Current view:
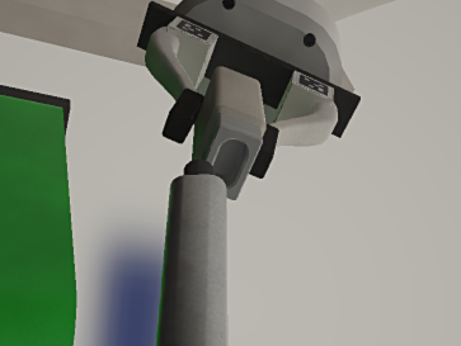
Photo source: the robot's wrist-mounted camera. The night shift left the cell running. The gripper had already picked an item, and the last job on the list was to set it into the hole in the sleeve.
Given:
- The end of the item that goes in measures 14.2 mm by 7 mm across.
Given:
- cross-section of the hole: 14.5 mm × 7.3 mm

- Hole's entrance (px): (228,164)
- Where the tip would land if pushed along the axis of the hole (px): (202,134)

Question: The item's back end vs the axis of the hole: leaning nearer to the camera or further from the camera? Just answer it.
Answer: Further

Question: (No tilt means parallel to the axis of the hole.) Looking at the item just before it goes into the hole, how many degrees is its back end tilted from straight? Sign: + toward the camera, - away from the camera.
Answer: -10.0°
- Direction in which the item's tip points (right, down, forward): [-0.01, -0.76, 0.65]
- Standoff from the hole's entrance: 26.9 mm

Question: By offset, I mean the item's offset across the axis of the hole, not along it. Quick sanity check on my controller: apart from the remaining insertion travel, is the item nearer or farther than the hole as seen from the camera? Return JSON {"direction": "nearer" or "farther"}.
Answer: {"direction": "nearer"}

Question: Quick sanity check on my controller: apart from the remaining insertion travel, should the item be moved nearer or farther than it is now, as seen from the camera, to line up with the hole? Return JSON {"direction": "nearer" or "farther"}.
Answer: {"direction": "farther"}
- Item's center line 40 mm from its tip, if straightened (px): (194,291)

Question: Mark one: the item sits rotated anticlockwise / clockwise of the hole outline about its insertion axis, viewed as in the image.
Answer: anticlockwise

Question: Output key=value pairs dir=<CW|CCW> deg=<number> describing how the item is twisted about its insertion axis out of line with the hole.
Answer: dir=CCW deg=22.4

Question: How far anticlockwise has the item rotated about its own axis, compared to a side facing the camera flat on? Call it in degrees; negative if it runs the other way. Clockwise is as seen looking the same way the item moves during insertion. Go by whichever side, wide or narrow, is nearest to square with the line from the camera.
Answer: 4.9
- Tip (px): (200,183)
